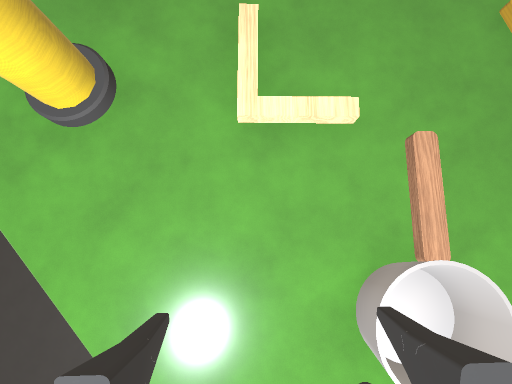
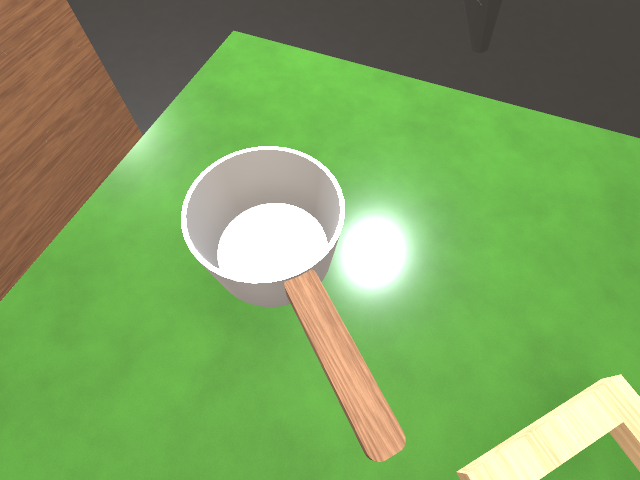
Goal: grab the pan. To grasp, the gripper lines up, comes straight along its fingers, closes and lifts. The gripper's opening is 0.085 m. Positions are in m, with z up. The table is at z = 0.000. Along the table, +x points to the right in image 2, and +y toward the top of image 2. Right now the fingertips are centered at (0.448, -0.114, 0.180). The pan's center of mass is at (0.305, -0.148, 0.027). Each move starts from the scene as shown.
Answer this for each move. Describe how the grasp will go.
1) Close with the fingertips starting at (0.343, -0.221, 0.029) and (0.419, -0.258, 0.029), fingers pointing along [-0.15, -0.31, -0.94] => A finger hits the pan on the way in.
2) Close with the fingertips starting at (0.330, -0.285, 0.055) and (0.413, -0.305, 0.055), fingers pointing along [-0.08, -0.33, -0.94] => A finger catches its edge, and pushes it aside.
